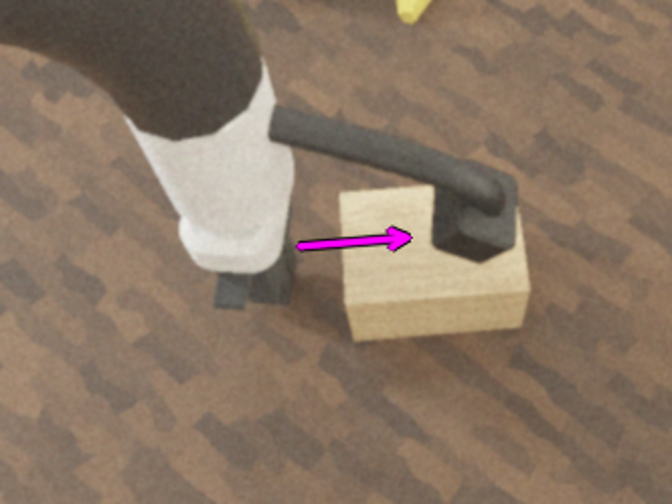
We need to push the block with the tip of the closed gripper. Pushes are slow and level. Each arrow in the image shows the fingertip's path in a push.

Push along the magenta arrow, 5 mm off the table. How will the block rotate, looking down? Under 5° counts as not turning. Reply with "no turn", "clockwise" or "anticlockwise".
clockwise

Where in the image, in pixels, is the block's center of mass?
(432, 261)
